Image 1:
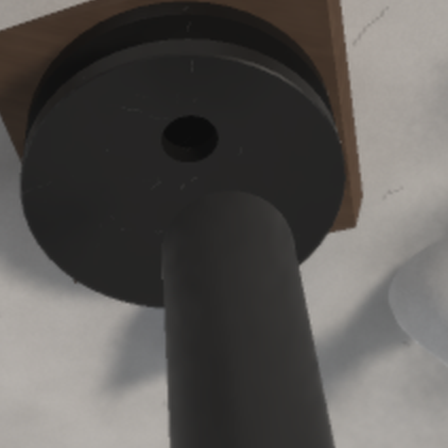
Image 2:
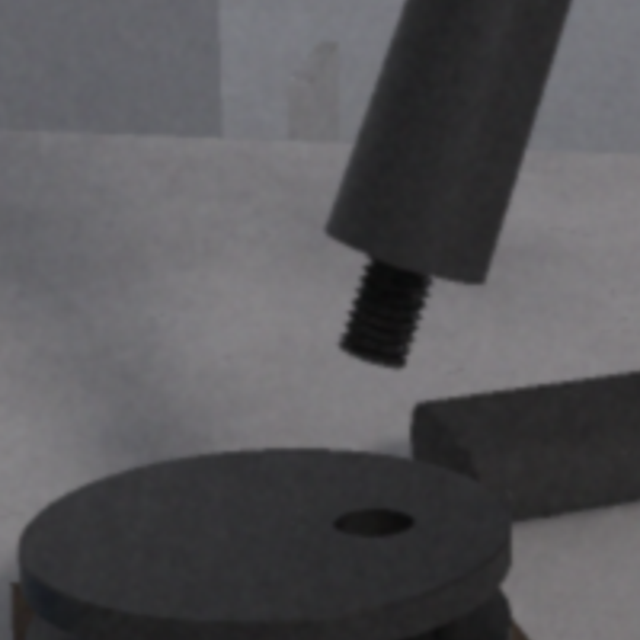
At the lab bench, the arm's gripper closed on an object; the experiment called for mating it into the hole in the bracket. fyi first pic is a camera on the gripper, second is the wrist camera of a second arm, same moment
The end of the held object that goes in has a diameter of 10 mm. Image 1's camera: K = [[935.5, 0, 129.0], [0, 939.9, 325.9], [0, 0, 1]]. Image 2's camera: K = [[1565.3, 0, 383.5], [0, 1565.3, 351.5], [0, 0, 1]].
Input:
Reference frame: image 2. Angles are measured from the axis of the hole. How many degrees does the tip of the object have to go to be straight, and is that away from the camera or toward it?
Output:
2°, away from the camera
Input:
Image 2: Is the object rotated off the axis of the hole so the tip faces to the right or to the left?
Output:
Left
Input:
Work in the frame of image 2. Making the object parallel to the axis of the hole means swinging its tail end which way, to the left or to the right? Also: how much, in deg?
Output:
Left, 19°
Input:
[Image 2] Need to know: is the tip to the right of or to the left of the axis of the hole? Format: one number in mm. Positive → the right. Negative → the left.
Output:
0.2
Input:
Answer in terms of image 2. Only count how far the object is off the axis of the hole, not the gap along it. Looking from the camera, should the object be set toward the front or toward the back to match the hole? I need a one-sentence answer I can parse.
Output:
It should be set toward the back.
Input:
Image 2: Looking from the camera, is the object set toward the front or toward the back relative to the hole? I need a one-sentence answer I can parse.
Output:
It is set toward the front.
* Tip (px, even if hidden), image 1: [224, 221]
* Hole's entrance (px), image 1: [189, 139]
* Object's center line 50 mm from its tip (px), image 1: [240, 360]
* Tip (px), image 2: [371, 356]
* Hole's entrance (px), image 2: [373, 522]
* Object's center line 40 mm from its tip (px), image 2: [466, 67]
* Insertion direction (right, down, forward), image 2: [0.02, 0.97, 0.24]
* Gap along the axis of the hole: 25.5 mm
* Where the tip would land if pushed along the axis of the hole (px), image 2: [375, 535]
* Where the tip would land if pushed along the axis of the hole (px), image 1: [215, 137]
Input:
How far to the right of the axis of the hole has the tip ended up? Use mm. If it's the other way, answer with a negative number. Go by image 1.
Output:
5.2
